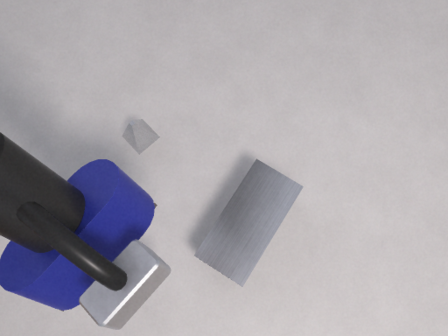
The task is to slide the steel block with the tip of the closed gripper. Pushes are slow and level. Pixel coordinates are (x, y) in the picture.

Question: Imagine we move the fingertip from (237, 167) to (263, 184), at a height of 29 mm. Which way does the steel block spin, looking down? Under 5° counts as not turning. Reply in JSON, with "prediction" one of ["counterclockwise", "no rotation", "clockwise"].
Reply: {"prediction": "clockwise"}
